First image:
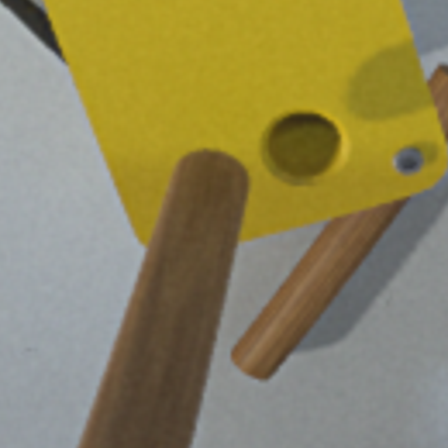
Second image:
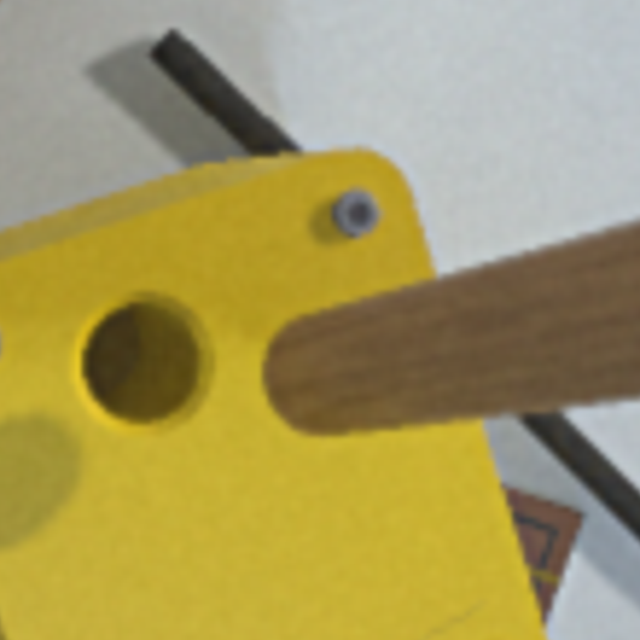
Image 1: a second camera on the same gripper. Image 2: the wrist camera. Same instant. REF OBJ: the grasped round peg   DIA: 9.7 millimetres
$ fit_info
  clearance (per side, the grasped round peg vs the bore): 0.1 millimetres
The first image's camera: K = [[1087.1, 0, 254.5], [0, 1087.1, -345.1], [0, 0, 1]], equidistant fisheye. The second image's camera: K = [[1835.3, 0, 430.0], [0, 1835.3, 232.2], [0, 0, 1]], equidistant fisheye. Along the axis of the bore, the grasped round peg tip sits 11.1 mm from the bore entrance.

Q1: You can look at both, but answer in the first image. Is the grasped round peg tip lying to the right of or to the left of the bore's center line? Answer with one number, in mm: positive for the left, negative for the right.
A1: 11.6
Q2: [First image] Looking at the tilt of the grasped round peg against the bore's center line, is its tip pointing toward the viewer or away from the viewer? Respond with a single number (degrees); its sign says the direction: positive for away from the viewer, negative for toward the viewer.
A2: -9
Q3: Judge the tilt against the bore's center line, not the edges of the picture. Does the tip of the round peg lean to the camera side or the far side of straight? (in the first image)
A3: It leans to the camera side, by 9°.
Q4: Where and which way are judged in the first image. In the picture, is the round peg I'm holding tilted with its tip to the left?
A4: No
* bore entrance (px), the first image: (304, 147)
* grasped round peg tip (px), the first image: (211, 180)
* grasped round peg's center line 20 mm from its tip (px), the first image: (183, 280)
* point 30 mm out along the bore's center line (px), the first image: (307, 257)
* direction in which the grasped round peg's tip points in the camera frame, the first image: [0.11, -0.12, 0.99]
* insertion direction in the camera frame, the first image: [0.03, 0.03, 1.00]
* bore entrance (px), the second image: (143, 364)
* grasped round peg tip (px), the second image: (321, 375)
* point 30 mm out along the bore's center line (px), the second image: (238, 400)
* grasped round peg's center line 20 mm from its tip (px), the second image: (432, 352)
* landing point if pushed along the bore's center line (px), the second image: (280, 363)
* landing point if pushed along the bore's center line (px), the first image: (217, 145)
